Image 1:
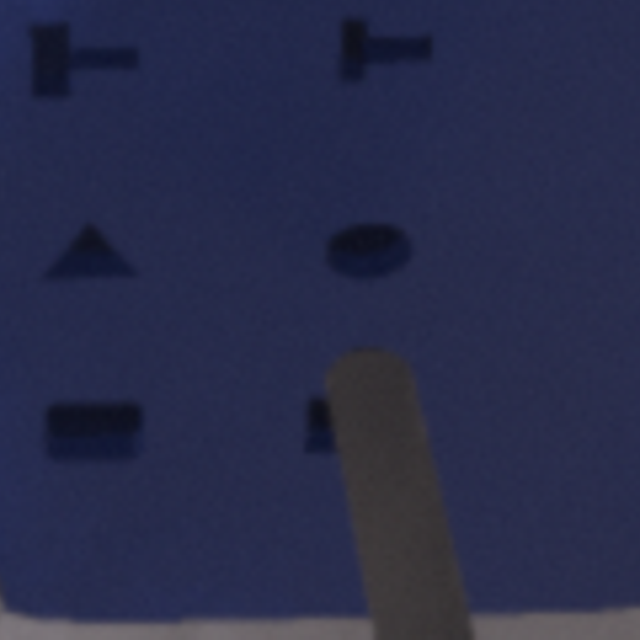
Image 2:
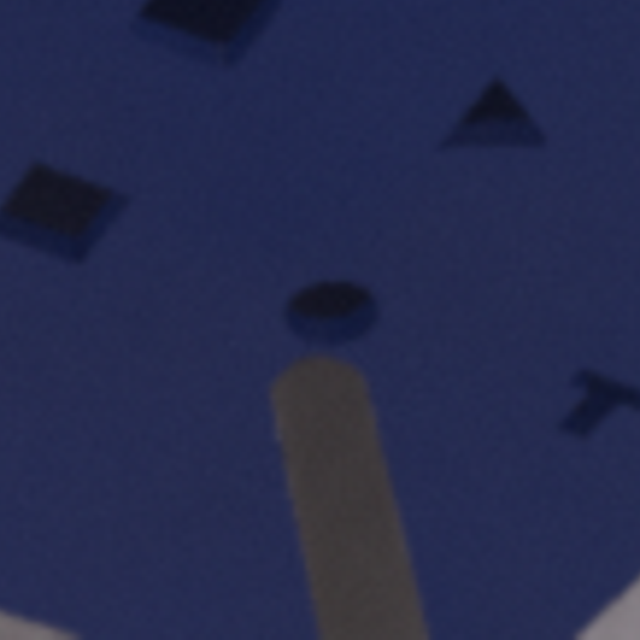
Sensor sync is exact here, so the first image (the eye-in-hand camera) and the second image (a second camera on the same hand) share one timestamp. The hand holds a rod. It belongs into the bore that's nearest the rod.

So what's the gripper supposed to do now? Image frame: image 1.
Tilt the rod's tail end 2.3 degrees away from the camera, pivoting on its tip. Shift the rod 1 mm right and 2 mm toward the camera. Then slide it straight in.
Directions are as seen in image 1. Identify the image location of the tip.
[365, 364]
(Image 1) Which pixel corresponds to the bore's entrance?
[368, 251]
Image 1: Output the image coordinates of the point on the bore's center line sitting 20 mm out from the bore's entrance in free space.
[444, 611]
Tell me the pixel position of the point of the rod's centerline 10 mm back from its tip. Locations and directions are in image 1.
[403, 539]
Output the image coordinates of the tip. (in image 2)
[315, 374]
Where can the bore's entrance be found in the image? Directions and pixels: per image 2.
[332, 313]
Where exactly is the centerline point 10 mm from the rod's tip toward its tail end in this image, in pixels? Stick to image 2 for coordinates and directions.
[358, 568]
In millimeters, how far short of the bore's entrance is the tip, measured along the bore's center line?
5 mm
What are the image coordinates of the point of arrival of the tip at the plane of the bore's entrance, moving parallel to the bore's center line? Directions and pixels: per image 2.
[298, 287]
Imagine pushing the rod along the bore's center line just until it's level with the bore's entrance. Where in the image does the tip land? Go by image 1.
[349, 281]
